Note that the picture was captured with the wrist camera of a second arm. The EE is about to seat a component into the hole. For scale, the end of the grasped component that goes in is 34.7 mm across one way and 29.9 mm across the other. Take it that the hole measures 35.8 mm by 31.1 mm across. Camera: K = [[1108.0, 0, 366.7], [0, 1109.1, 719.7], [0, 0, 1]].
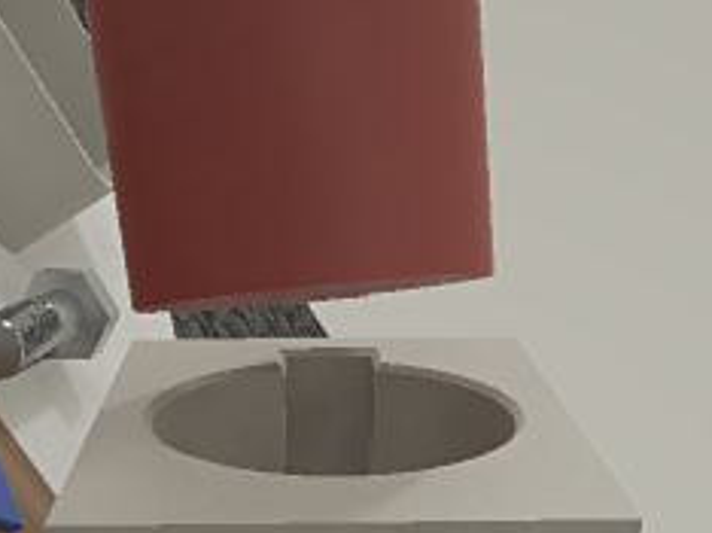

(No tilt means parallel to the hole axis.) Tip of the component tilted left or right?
Right
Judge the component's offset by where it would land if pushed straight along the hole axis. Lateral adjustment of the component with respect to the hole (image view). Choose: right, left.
Right
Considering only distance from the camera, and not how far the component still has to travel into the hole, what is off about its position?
It is too far from the camera
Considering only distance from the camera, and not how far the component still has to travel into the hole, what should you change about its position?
Move it closer to the camera
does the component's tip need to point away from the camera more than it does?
yes
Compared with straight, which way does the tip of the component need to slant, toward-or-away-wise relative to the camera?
Away from the camera
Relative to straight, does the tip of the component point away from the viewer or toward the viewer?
toward
